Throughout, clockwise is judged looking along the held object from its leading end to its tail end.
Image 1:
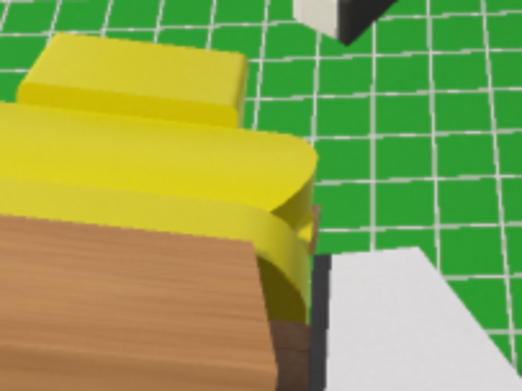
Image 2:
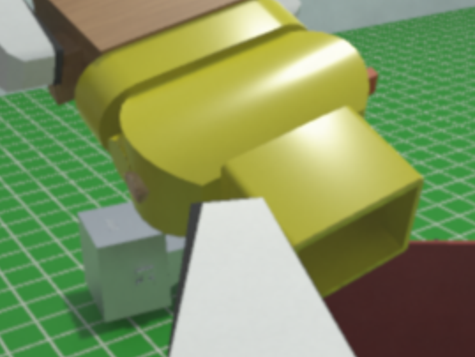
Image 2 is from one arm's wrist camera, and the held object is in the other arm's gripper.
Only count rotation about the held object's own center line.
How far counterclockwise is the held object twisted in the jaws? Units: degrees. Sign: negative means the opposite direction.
13

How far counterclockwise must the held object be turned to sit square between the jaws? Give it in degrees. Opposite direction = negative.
-13

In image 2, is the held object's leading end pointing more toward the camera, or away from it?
Toward
